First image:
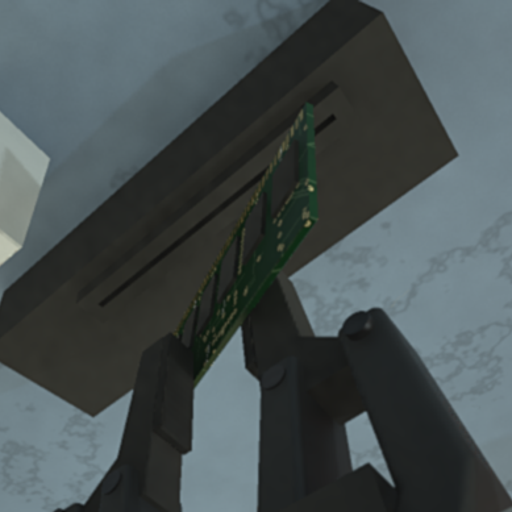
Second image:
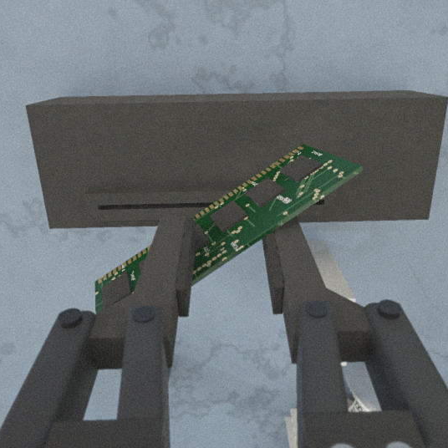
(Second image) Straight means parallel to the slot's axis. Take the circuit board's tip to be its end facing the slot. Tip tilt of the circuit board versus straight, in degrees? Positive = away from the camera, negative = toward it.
+3°

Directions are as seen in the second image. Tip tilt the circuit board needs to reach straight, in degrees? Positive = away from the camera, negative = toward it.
-3°

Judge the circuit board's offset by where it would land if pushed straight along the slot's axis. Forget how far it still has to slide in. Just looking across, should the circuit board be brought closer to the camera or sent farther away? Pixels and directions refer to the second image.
farther away

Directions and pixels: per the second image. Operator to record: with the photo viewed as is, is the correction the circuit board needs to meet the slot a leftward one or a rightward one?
Rightward

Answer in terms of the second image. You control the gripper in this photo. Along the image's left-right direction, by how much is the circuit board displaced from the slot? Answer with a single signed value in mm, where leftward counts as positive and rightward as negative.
+3.1 mm

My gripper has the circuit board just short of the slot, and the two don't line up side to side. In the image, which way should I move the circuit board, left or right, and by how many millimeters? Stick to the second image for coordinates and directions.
Right, 3.1 mm

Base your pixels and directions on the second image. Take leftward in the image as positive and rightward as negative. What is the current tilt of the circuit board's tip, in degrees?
16°

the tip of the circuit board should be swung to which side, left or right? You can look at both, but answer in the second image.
right

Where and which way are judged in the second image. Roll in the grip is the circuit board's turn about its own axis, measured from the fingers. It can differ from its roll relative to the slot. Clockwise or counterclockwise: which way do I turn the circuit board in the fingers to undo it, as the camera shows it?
clockwise

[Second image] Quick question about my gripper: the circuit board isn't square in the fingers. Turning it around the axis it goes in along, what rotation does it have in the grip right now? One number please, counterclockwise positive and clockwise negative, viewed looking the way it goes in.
28°

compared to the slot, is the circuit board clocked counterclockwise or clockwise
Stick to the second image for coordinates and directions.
counterclockwise

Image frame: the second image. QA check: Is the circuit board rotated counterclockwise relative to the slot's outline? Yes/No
Yes
